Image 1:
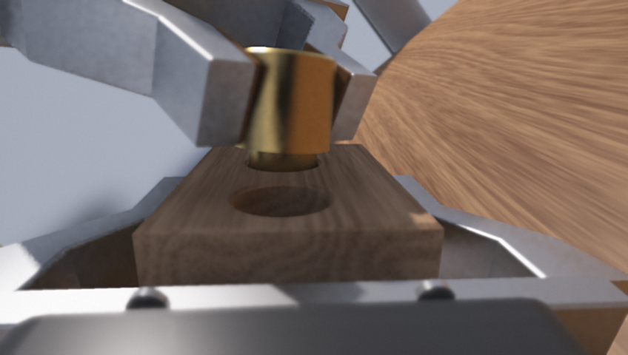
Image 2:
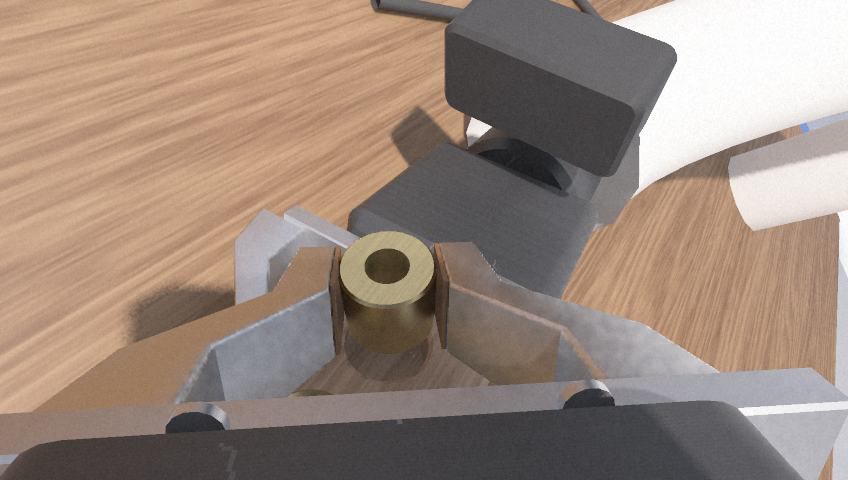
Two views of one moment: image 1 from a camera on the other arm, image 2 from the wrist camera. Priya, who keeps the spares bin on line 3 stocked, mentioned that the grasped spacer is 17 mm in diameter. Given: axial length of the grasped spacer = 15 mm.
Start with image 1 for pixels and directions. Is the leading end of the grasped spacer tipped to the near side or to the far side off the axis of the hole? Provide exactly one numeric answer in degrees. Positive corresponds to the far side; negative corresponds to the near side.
-5
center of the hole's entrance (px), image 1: [282, 196]
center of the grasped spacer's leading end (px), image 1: [280, 145]
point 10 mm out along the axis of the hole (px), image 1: [281, 142]
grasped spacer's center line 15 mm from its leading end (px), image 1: [286, 56]
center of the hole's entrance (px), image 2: [387, 340]
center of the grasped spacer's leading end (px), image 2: [390, 314]
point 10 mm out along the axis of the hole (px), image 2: [390, 312]
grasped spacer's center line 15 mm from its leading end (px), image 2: [387, 266]
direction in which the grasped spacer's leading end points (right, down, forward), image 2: [-0.01, 0.66, 0.75]
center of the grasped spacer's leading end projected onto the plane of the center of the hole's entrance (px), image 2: [387, 341]
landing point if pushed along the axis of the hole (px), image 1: [281, 196]
